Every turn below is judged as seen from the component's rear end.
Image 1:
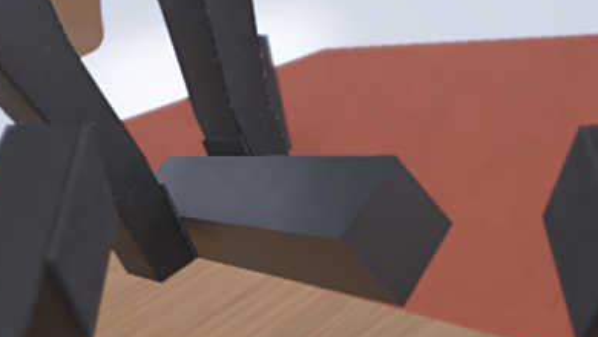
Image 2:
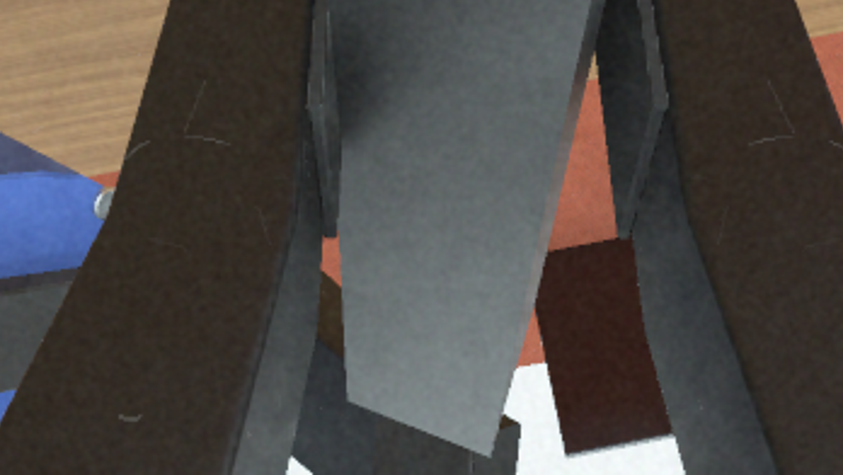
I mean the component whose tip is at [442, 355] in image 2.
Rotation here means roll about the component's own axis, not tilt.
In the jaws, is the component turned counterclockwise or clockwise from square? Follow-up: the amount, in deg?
clockwise, 20°
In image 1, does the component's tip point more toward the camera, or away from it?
toward
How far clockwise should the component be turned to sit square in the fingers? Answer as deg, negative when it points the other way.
-20
